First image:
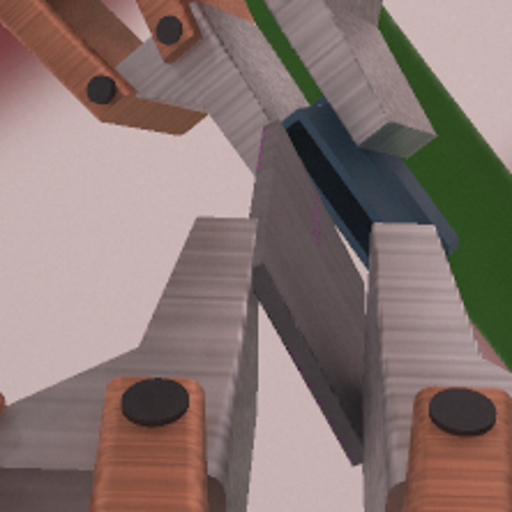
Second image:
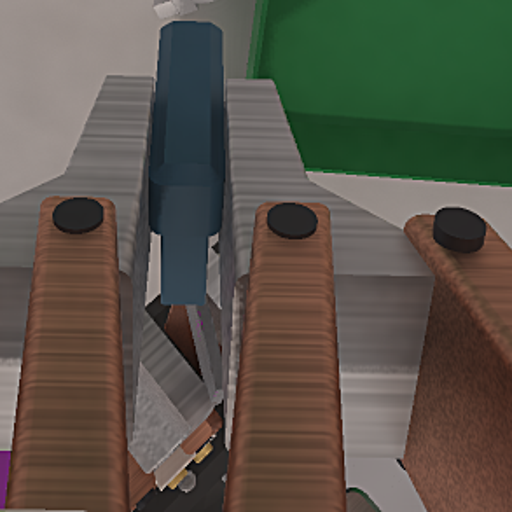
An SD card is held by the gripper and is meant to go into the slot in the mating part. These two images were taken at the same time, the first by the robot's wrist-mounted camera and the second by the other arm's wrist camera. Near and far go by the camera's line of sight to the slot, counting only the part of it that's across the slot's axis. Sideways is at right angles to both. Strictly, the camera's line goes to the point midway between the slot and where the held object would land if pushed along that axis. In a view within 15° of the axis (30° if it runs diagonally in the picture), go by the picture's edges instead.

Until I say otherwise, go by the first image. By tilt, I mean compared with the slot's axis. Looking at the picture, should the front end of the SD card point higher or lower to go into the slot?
lower
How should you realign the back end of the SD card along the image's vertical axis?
Tilt it up
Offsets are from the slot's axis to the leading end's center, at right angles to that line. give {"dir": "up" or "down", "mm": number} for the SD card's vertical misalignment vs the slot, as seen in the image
{"dir": "up", "mm": 0.8}
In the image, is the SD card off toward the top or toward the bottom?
Top
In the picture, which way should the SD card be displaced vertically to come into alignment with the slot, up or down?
Down
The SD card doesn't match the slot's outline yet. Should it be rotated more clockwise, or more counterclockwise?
It should be rotated more counterclockwise.
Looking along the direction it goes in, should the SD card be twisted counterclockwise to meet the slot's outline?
Yes.
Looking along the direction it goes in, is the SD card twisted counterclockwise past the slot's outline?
No.
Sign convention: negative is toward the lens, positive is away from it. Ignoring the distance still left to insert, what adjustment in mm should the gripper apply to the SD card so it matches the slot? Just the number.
3.1
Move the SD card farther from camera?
Yes
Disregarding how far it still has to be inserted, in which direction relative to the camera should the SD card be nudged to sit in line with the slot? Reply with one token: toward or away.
away
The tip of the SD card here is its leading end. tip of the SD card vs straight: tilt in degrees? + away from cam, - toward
+5°
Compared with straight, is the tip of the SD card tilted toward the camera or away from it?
The tip is tilted 5° away from the camera.
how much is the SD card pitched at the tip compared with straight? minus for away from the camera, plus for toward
-5°
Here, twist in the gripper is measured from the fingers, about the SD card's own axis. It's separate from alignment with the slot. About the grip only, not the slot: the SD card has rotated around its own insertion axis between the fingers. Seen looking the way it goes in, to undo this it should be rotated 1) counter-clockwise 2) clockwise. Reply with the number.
2
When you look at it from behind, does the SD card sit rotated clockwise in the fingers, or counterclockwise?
counterclockwise
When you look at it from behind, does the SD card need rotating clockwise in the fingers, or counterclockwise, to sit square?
clockwise
